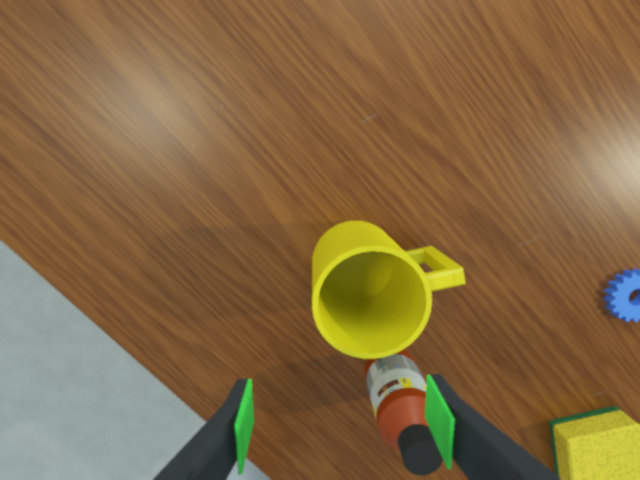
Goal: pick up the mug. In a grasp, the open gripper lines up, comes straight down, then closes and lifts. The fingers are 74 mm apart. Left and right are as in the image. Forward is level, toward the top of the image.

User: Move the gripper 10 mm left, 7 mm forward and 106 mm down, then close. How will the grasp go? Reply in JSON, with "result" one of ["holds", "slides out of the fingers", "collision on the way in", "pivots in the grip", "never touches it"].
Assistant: {"result": "holds"}

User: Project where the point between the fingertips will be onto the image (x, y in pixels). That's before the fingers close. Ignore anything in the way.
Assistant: [315, 295]

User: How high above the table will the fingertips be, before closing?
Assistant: 80 mm

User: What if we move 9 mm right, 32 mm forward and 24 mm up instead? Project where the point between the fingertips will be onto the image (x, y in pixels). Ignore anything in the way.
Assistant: [371, 359]

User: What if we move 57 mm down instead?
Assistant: [332, 336]
